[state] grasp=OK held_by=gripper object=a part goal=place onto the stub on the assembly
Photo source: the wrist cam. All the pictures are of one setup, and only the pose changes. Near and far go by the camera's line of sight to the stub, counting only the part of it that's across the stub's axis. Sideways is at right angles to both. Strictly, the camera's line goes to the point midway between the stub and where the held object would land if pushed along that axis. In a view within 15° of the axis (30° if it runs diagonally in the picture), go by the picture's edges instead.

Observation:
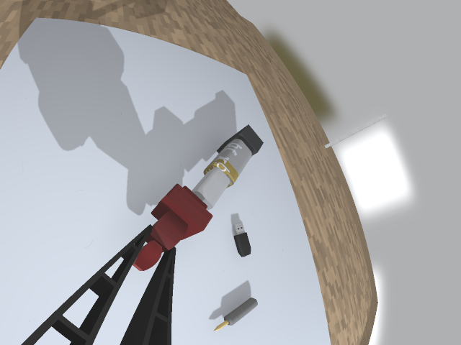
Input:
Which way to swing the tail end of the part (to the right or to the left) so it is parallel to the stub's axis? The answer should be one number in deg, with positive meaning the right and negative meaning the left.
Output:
0
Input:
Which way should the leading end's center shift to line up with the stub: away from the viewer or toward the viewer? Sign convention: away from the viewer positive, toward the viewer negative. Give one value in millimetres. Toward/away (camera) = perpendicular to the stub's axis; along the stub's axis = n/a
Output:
1
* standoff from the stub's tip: 6 mm

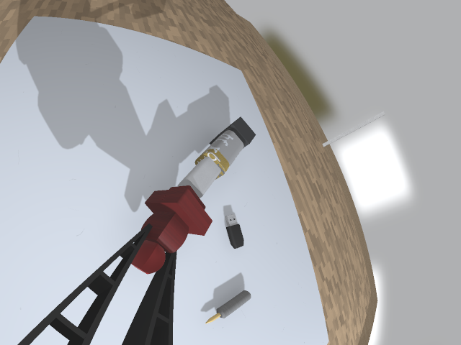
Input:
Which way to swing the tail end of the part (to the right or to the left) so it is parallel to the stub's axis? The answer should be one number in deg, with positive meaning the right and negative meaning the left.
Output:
-3
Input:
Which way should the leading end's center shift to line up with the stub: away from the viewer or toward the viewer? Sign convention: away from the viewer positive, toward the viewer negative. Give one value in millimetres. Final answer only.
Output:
3
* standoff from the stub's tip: 8 mm
